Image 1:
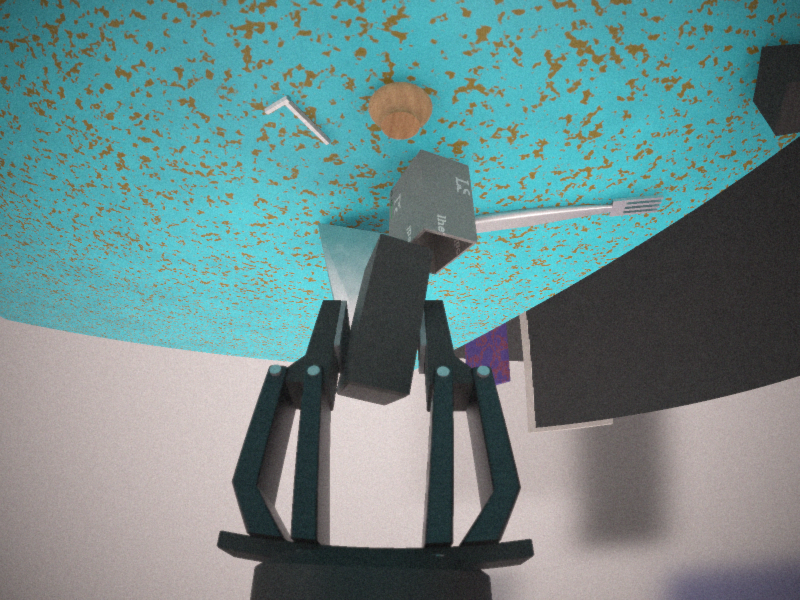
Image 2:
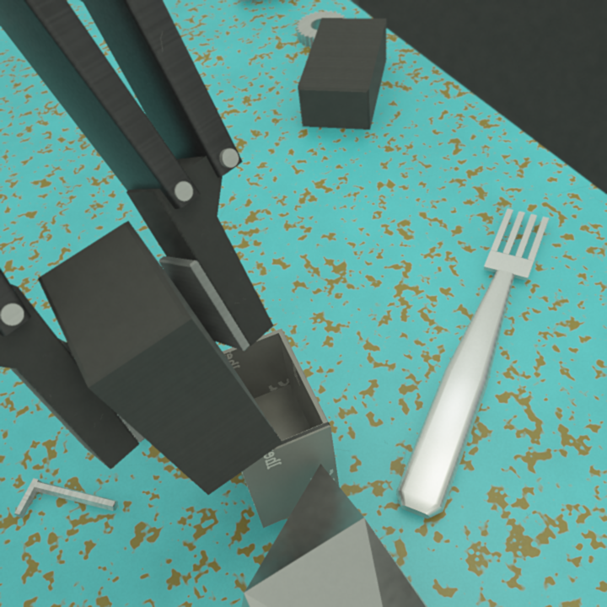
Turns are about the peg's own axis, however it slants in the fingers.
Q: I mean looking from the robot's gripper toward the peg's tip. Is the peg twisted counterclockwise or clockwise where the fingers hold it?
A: clockwise
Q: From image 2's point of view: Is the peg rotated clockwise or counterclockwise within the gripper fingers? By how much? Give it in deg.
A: 16° clockwise
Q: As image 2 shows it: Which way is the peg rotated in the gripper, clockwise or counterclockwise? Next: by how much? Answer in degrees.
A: 16° clockwise
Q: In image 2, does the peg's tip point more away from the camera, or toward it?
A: away
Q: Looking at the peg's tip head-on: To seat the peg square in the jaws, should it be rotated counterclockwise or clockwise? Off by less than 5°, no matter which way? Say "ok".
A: clockwise
